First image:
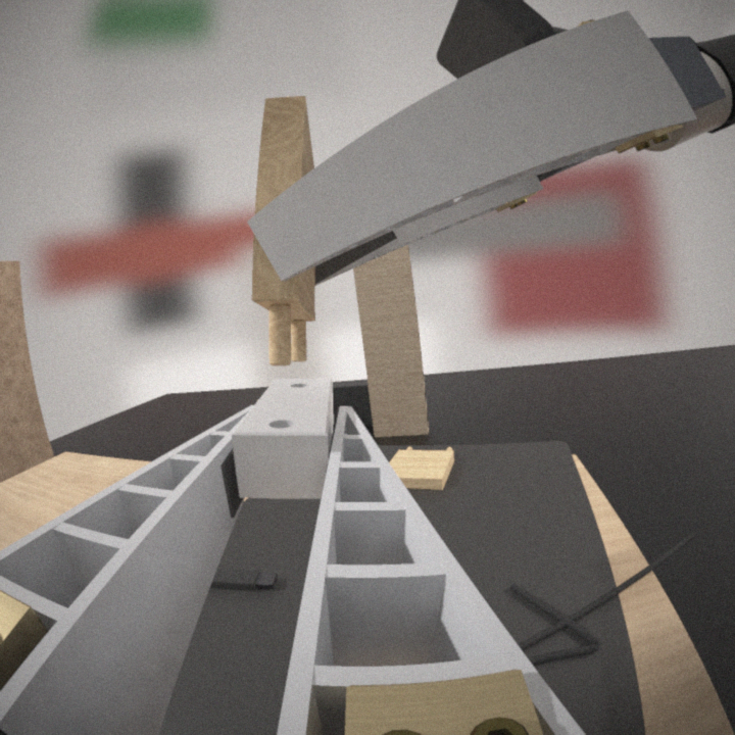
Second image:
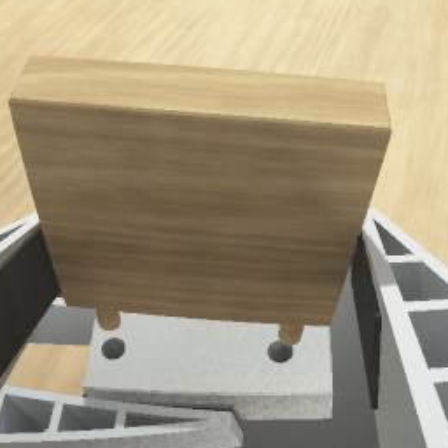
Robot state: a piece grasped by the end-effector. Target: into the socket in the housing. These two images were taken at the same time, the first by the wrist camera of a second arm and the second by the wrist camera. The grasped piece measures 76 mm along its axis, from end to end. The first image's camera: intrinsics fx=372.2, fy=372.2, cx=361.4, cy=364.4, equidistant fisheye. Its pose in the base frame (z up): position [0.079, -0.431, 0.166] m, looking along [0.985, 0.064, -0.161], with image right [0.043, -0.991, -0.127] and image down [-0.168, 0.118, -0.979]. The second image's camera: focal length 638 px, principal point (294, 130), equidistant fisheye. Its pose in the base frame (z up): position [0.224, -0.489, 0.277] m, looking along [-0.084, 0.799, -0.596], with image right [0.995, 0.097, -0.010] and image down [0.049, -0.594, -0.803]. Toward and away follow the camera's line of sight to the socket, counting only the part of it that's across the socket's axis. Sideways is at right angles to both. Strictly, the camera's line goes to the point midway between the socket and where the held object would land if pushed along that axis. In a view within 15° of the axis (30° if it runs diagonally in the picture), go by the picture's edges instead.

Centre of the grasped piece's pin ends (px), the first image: (291, 363)
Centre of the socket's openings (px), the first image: (291, 401)
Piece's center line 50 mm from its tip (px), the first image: (292, 211)
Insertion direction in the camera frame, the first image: [0.00, 0.99, 0.17]
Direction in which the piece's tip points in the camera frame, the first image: [0.01, 1.00, 0.03]
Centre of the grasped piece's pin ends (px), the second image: (199, 330)
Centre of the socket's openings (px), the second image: (195, 351)
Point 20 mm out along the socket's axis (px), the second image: (181, 312)
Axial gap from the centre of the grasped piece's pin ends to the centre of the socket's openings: 11.5 mm
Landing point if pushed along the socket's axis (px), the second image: (205, 351)
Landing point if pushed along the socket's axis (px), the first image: (293, 398)
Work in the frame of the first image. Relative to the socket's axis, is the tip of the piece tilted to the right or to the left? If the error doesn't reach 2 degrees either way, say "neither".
neither
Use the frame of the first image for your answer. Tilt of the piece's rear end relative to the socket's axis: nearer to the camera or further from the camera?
Further
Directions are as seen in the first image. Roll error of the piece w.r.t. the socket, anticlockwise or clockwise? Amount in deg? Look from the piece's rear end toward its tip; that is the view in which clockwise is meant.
0.0 degrees
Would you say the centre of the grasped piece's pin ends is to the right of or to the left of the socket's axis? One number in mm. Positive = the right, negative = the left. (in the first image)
0.4
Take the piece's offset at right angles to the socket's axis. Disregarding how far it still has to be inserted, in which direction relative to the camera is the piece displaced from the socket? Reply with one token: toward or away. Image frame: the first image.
away
